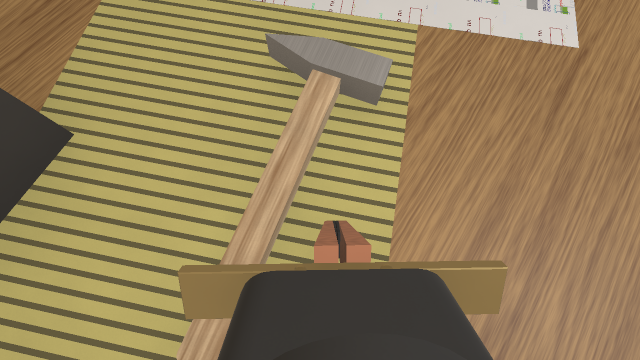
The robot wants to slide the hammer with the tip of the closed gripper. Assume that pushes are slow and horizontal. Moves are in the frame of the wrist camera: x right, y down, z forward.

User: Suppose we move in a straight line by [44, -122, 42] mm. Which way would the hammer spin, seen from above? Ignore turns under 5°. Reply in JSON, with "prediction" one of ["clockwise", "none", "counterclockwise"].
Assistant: {"prediction": "counterclockwise"}
